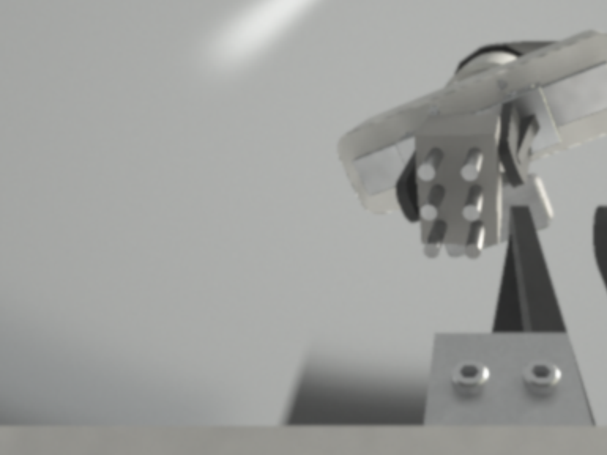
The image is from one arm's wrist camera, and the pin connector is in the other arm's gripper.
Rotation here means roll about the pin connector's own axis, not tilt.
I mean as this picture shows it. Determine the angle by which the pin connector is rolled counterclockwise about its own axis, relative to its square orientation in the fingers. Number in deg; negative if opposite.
-20.9
